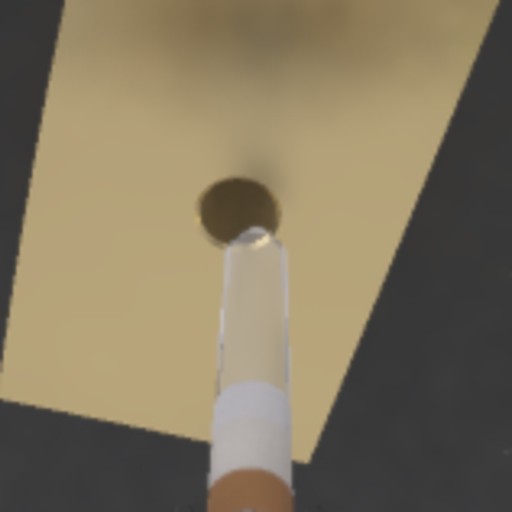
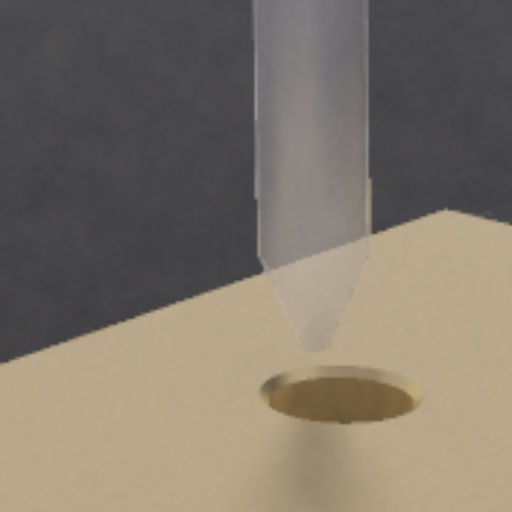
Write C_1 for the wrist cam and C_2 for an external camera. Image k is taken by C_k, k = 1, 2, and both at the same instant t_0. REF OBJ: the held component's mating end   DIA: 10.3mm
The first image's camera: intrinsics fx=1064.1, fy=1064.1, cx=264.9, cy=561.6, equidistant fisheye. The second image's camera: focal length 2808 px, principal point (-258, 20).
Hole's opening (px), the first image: (237, 215)
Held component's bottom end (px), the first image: (256, 232)
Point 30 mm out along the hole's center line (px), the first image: (231, 308)
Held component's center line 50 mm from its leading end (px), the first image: (252, 413)
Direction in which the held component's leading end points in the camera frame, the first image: [0.01, -0.73, 0.68]
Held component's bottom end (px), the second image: (314, 347)
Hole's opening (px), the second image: (341, 393)
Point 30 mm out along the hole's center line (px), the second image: (338, 81)
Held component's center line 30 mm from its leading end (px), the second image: (310, 36)
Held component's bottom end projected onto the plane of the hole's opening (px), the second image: (315, 382)
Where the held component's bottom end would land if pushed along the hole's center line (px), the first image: (257, 223)
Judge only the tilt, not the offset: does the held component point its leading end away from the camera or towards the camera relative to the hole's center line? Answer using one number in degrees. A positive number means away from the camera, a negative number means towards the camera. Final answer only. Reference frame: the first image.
0
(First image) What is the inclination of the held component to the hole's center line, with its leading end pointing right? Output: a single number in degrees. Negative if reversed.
0
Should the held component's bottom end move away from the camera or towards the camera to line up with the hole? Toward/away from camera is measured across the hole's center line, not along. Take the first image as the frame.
Towards
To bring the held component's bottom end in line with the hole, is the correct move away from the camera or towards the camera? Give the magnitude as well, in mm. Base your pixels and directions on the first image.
Towards, 1.4 mm
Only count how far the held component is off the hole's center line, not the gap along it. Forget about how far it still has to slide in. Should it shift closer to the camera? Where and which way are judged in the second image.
Yes
